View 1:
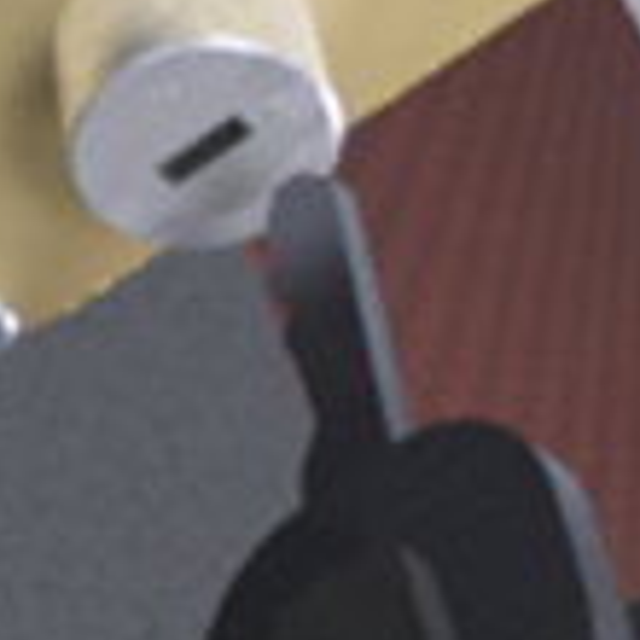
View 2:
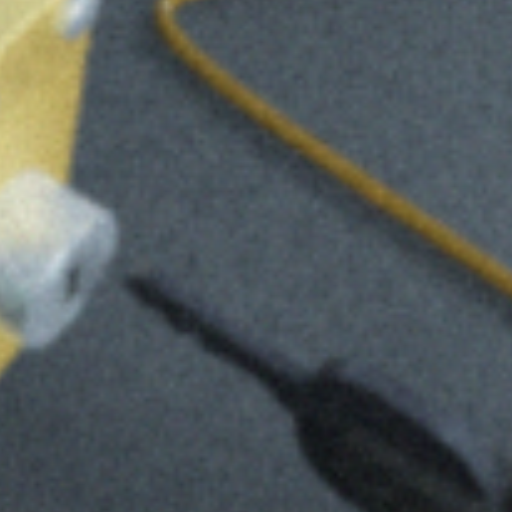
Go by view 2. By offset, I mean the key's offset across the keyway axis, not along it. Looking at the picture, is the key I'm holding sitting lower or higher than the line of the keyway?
higher
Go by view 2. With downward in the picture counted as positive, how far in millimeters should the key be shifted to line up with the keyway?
+4.9 mm
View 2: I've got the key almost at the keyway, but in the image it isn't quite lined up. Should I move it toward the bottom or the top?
bottom
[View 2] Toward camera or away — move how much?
3.4 mm away from the camera.
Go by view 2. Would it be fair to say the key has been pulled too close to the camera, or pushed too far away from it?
pulled
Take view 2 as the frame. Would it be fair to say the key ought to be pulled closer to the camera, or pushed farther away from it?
pushed
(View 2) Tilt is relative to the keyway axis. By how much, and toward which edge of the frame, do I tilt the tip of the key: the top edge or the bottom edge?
2.5° toward the bottom edge
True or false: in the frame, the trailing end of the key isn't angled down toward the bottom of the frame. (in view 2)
False
